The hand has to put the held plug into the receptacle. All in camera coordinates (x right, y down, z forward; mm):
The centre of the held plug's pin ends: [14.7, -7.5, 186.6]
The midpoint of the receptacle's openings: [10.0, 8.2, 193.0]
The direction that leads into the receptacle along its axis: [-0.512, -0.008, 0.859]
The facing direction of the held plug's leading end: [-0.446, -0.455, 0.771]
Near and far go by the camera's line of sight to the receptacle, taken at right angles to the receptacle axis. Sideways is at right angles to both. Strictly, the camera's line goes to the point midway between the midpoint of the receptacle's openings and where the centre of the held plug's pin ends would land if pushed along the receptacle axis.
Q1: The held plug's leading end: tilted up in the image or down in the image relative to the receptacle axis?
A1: up
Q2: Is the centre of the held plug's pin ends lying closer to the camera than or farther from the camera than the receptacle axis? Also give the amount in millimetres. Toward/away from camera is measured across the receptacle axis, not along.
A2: farther, 0.5 mm
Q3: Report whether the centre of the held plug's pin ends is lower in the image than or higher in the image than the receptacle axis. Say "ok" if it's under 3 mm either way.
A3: higher
